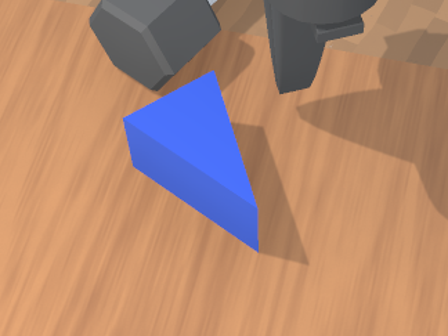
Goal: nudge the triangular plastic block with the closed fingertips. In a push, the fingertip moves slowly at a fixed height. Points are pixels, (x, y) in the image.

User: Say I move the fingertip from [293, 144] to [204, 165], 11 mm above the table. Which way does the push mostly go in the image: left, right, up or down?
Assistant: left

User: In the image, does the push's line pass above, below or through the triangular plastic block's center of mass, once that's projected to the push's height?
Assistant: Through it

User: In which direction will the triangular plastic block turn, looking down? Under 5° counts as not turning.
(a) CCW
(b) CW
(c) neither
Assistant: c
